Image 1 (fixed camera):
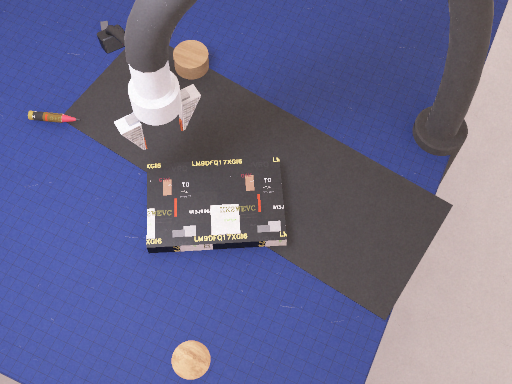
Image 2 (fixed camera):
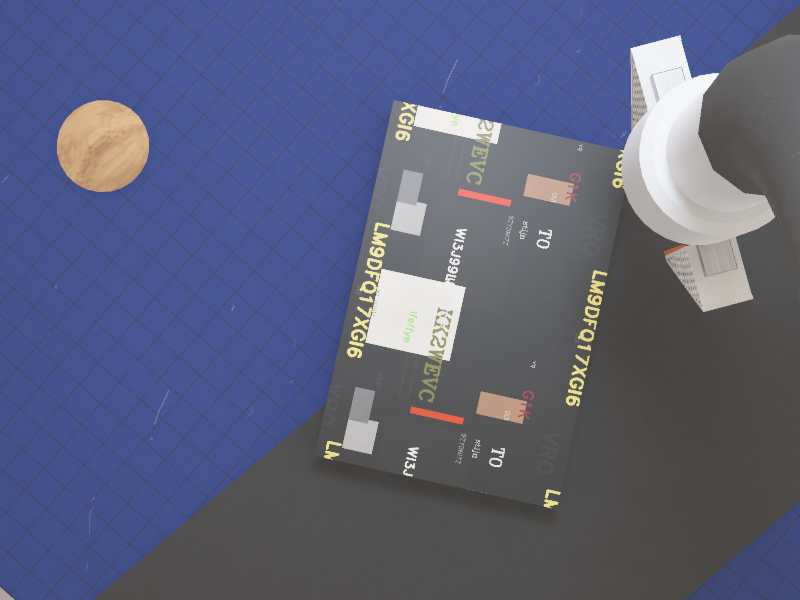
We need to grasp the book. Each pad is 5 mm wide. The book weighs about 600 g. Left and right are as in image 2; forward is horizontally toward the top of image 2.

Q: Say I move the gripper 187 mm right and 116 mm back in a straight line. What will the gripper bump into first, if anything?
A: Nothing
